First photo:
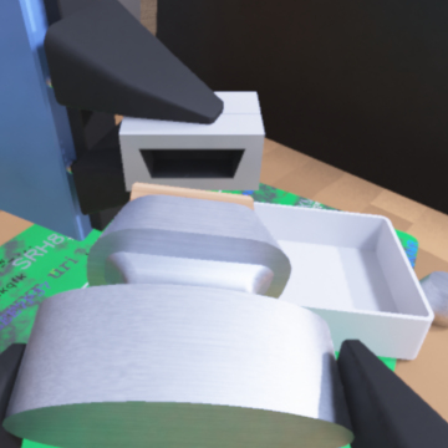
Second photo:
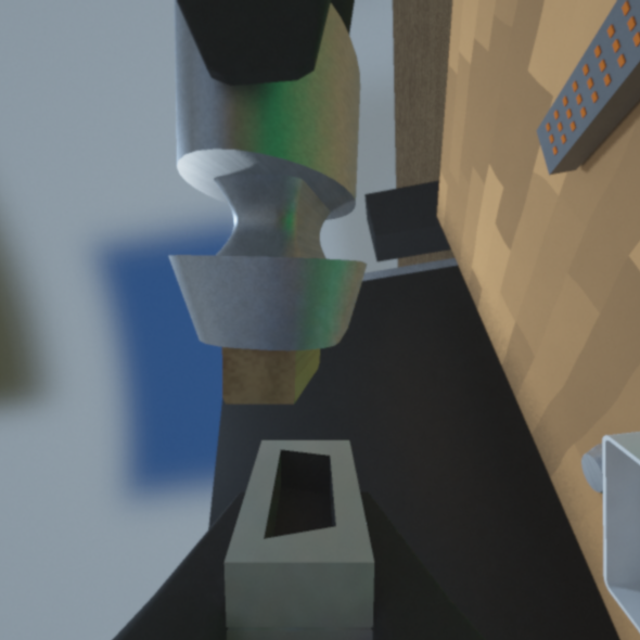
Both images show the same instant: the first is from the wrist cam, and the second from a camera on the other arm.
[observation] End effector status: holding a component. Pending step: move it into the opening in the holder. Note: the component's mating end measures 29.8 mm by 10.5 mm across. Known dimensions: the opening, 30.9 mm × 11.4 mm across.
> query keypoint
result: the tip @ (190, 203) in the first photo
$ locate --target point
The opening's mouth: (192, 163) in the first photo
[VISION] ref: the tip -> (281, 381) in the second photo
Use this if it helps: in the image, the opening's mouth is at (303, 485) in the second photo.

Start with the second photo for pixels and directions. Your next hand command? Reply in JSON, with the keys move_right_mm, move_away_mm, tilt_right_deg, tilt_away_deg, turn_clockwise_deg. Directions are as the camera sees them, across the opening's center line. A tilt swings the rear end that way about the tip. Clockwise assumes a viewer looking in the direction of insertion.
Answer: {"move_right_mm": 4.0, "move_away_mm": -0.1, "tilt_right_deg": -2, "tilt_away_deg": 0, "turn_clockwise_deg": -10}
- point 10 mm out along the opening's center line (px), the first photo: (192, 186)
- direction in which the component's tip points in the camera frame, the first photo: [-0.02, -0.63, 0.78]
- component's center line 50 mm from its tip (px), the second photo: (285, 92)
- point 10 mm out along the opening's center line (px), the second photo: (303, 435)
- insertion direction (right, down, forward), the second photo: [0.00, 0.99, 0.14]
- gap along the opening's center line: 21 mm
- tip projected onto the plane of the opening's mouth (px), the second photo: (282, 485)
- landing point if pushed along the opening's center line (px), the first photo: (191, 153)
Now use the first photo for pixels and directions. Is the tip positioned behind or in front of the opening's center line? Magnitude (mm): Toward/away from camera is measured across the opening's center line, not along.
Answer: in front, 4 mm
